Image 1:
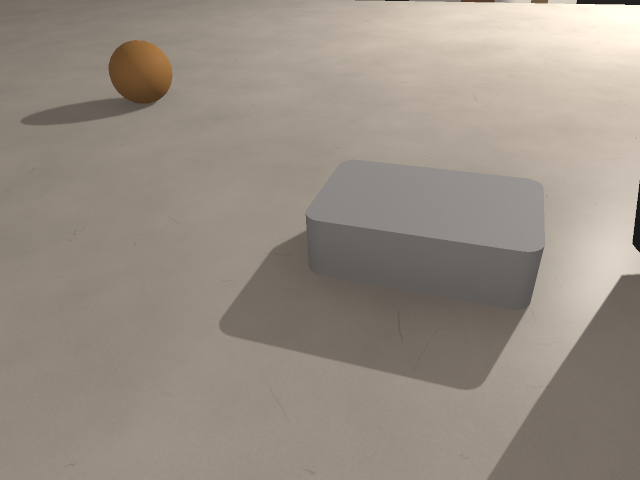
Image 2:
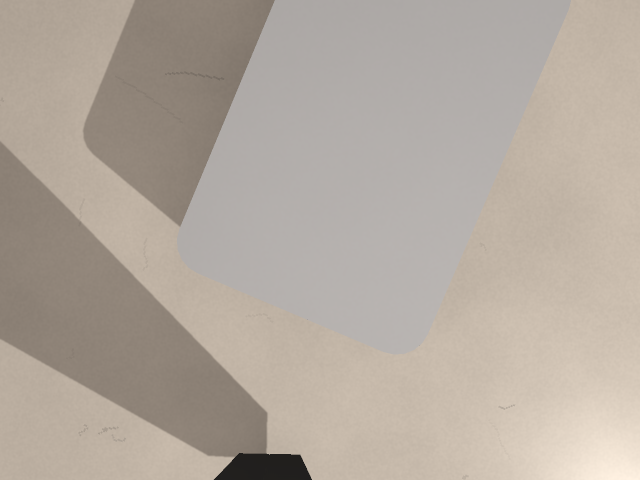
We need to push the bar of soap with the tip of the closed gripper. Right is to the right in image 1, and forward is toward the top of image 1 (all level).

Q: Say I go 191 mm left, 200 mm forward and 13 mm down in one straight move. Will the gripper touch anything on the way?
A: Yes
